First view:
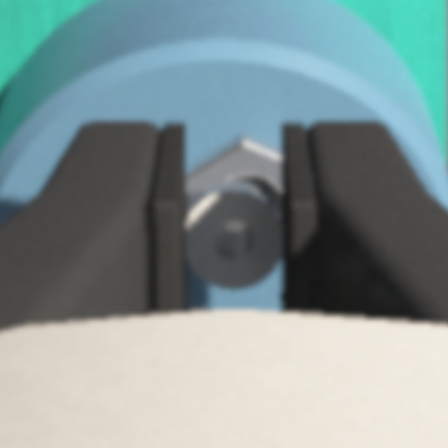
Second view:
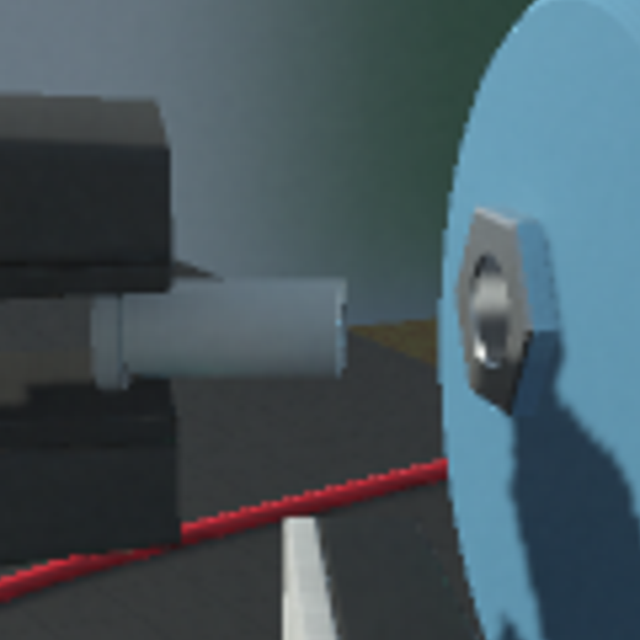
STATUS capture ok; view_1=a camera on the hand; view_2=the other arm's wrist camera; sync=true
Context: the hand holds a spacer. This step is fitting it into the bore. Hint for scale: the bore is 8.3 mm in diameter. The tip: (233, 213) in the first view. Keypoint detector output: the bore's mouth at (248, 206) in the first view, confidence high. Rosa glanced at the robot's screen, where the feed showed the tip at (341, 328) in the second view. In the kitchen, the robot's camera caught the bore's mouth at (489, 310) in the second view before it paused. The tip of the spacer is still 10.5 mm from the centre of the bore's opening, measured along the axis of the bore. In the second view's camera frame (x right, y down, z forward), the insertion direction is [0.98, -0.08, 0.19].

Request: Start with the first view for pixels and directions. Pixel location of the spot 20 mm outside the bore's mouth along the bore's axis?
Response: (255, 295)
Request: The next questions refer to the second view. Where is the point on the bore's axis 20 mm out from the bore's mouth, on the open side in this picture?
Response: (242, 326)
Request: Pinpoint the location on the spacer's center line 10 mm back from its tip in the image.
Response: (216, 327)
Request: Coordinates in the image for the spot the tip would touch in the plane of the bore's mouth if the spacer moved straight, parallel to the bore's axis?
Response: (466, 320)
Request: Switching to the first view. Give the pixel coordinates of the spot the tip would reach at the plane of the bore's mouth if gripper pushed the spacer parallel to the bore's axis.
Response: (230, 170)
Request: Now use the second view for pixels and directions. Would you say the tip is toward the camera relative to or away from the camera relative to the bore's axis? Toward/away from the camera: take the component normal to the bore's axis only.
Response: away
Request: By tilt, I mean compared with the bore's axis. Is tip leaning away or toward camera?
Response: toward
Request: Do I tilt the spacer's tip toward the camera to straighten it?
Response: No.
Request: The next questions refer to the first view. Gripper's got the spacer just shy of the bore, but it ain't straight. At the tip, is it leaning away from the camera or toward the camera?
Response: Away
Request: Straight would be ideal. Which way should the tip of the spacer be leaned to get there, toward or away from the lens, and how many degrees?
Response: Toward the lens, 21°
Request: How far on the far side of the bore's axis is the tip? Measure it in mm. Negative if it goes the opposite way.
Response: -5.1
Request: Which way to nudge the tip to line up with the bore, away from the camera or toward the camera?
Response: away
